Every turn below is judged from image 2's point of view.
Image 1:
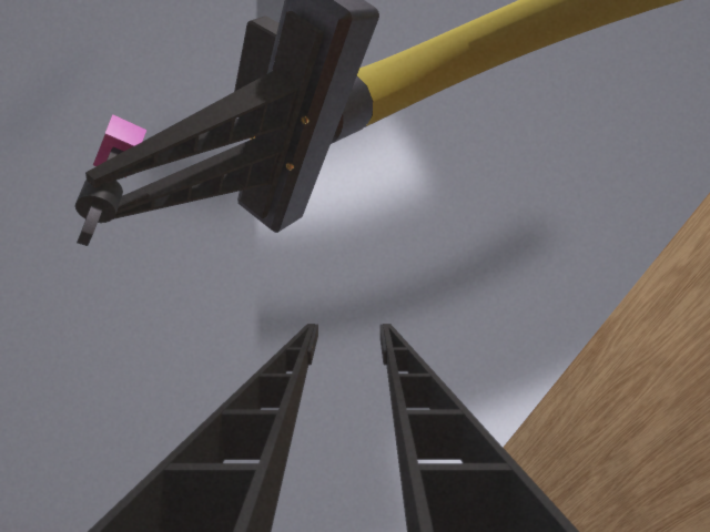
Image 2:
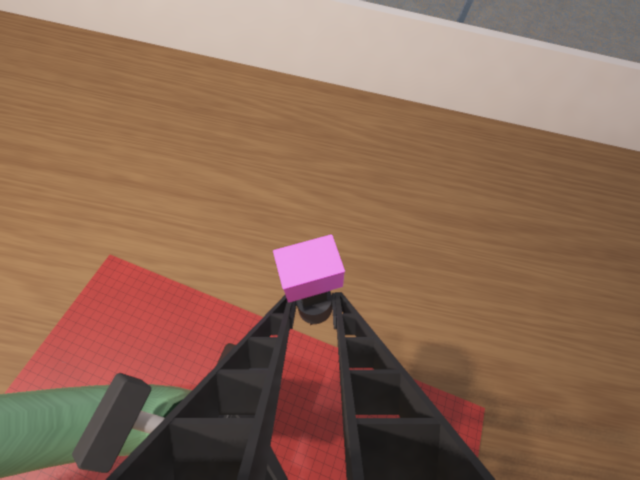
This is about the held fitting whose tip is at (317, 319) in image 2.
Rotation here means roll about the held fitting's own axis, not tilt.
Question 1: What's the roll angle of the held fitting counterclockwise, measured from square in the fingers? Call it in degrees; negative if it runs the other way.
16
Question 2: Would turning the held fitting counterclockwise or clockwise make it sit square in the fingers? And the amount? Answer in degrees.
Clockwise, 16°
